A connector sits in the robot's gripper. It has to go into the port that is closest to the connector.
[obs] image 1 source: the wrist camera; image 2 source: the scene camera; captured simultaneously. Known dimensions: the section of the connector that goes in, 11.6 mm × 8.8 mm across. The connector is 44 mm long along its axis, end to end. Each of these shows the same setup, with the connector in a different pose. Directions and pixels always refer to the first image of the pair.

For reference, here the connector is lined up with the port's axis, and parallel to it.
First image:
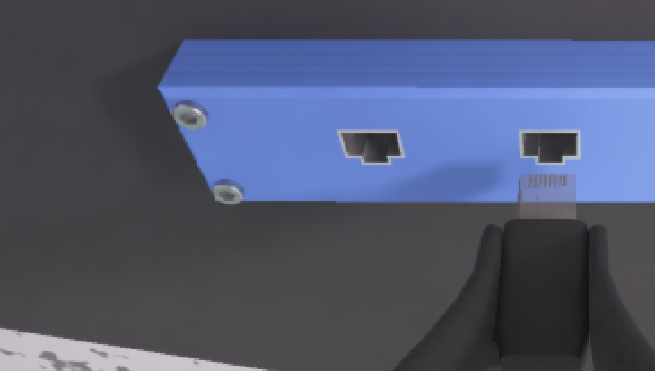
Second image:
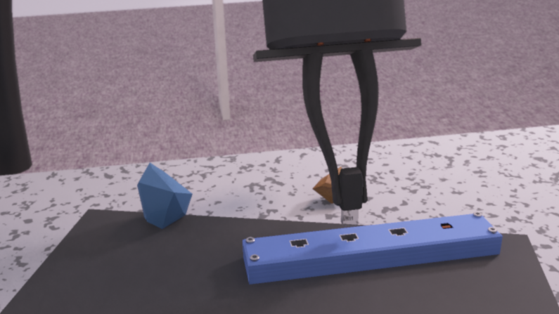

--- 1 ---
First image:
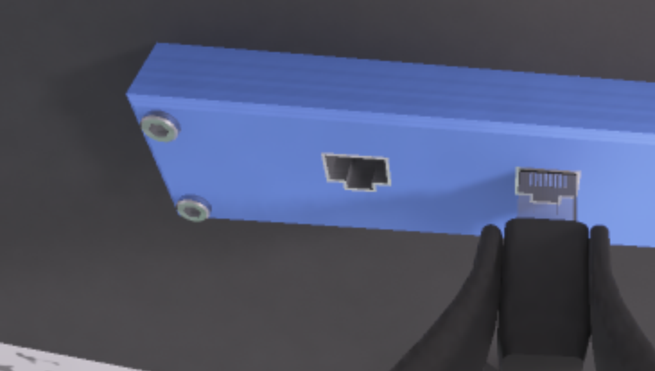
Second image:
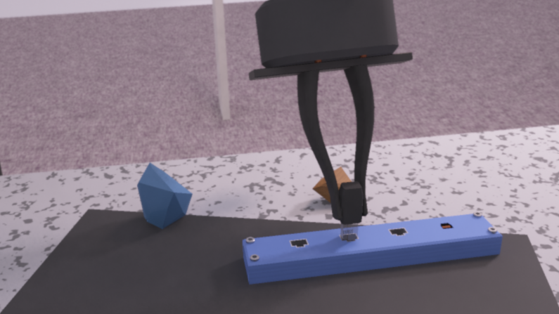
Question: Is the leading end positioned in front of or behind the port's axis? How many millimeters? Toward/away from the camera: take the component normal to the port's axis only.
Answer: 0.0 mm
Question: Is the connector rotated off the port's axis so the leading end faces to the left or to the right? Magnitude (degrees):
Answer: 1° left
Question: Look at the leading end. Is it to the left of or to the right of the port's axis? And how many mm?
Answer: 0.0 mm
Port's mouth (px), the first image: [547, 183]

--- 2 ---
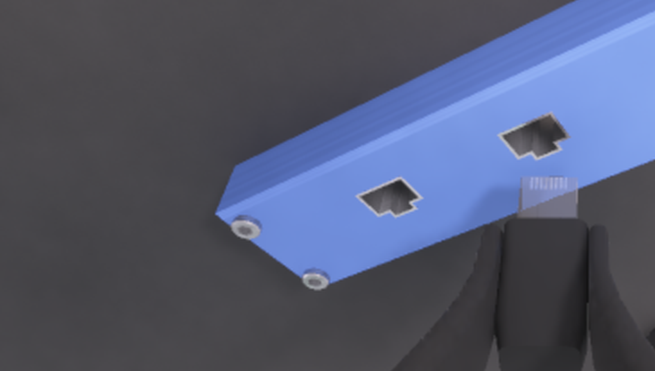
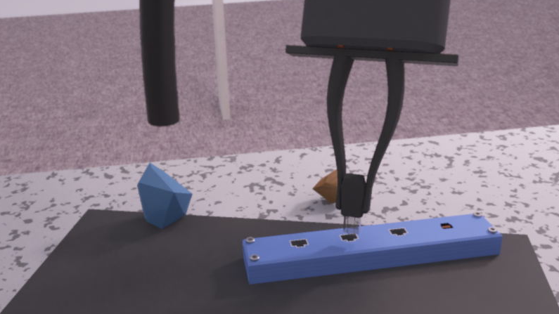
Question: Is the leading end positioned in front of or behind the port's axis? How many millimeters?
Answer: 5.9 mm behind
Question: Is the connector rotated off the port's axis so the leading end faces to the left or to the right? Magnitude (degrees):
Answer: 1° right
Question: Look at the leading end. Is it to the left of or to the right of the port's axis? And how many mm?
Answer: 3.8 mm right
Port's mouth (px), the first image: [534, 136]

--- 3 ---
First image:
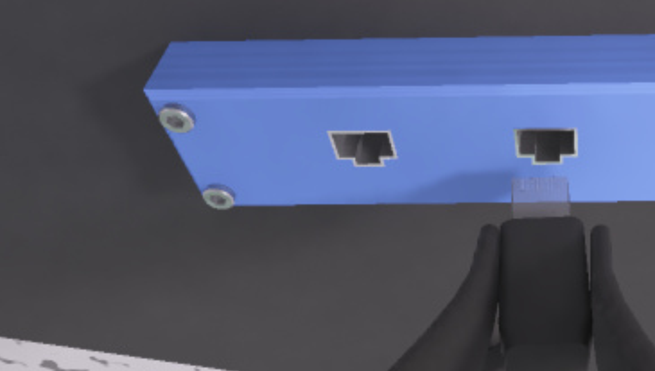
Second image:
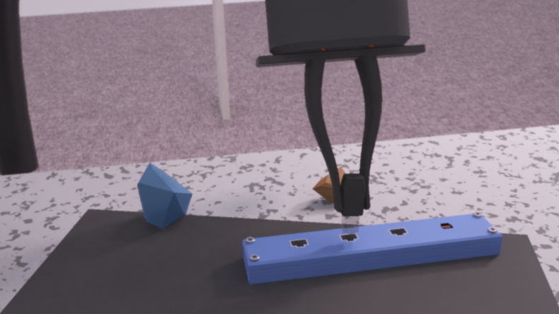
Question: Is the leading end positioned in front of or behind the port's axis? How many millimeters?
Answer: 5.1 mm behind
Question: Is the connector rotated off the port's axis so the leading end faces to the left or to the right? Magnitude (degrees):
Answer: 3° left
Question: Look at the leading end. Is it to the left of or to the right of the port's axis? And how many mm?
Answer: 0.8 mm left
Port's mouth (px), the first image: [546, 142]

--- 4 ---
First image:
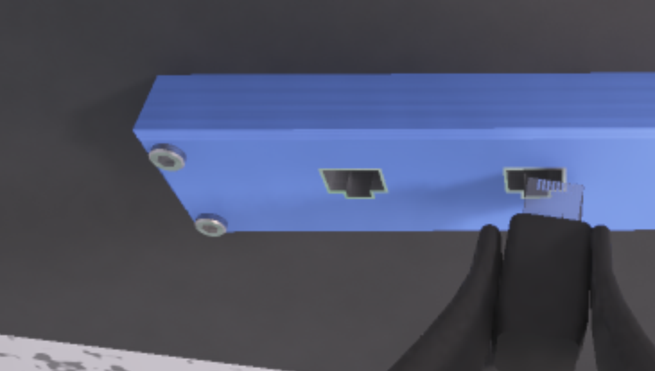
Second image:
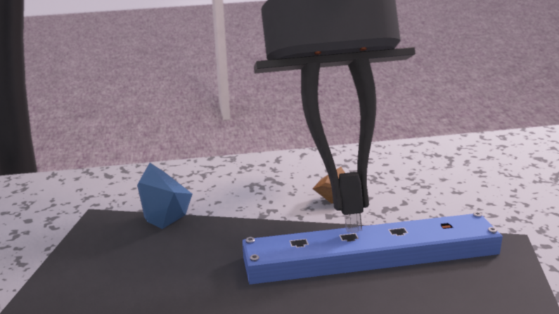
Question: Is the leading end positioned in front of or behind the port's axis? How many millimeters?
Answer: 1.4 mm in front
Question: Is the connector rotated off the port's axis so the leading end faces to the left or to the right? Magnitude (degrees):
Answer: 4° right
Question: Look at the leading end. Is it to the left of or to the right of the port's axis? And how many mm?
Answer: 4.1 mm right
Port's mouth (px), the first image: [535, 180]
